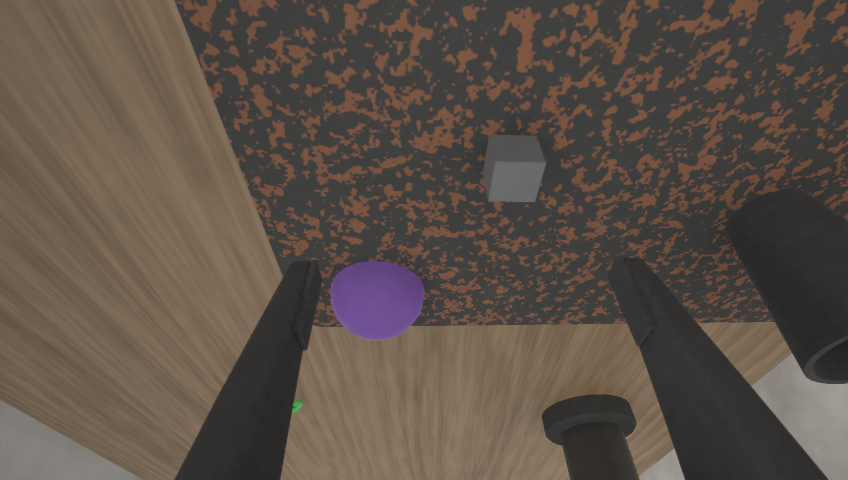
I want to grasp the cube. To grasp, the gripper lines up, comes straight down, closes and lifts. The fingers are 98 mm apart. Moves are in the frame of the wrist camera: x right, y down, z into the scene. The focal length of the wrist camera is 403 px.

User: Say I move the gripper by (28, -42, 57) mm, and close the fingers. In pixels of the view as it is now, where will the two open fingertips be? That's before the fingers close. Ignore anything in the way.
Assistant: (409, 173) and (614, 171)

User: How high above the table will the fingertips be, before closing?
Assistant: 11 mm

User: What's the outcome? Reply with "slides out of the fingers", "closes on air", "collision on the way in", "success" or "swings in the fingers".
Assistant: success

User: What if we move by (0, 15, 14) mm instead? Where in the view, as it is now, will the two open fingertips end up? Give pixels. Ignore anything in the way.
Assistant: (329, 306) and (594, 303)

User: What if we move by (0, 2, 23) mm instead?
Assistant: (335, 271) and (584, 268)

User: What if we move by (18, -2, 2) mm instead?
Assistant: (373, 262) and (660, 259)

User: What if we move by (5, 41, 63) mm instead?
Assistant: (362, 344) and (561, 341)
